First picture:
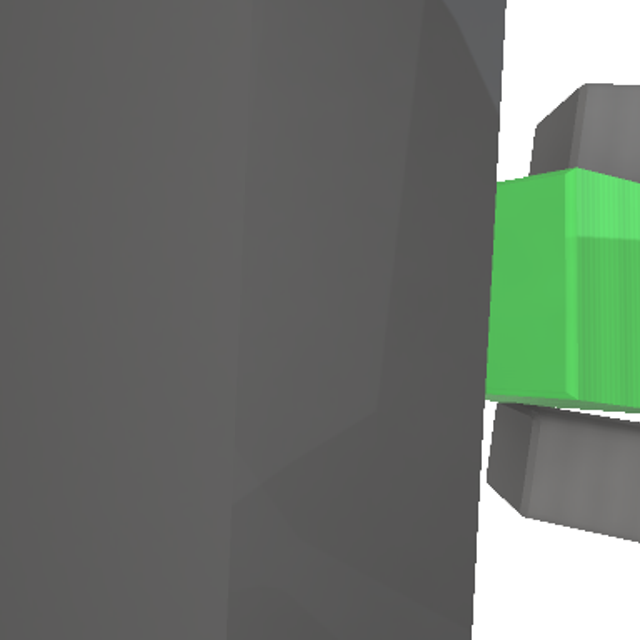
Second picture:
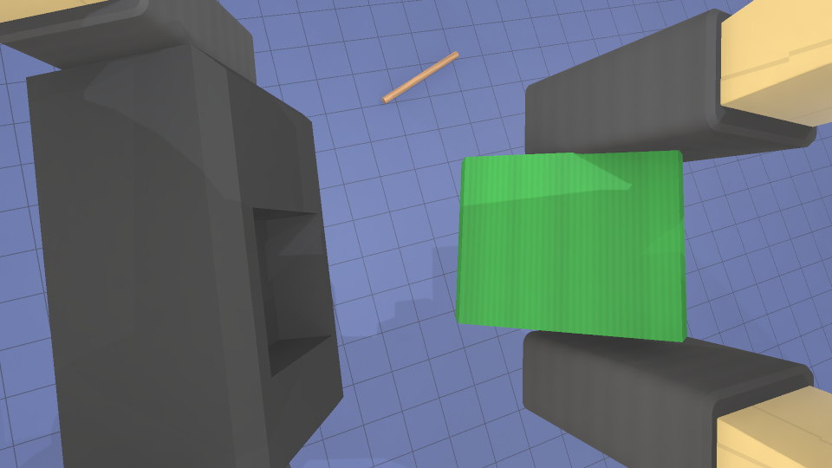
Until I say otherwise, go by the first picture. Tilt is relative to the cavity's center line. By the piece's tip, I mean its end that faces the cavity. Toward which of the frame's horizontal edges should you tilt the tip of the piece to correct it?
Toward the bottom edge

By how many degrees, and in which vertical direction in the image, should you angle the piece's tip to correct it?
9° down

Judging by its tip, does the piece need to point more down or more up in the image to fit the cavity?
down

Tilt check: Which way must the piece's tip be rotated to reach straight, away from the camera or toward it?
The tip must be rotated 9° toward the camera.

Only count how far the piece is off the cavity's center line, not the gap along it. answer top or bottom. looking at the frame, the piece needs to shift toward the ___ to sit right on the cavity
bottom

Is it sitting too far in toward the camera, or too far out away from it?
Too far out away from it

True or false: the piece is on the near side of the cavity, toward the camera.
False

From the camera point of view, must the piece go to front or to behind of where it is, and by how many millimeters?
To front, 1.4 mm
